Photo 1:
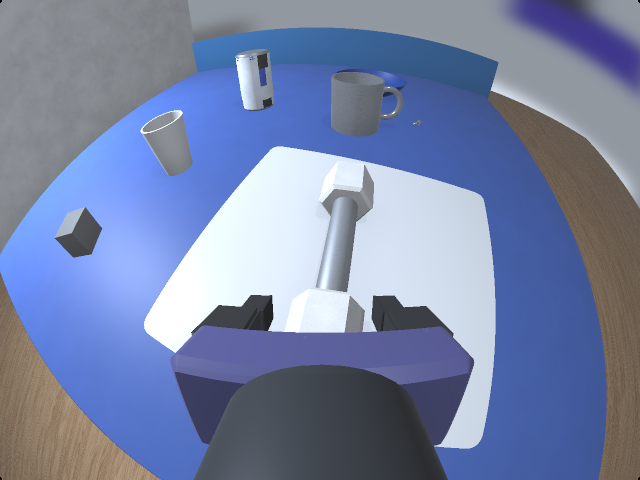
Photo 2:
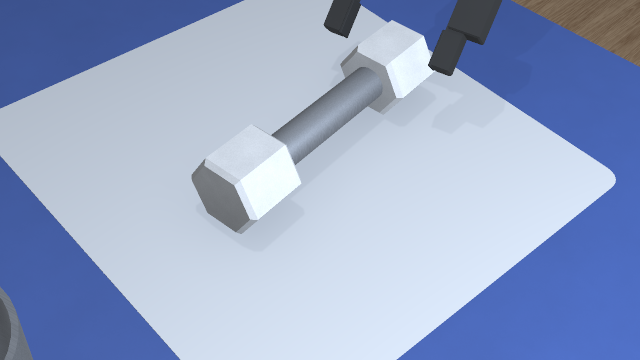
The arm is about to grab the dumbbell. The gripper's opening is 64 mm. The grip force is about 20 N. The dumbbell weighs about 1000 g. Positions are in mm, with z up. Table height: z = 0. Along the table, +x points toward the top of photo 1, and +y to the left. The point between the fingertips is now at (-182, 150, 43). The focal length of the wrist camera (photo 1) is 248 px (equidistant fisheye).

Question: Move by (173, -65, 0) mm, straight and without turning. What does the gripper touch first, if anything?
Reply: The dumbbell
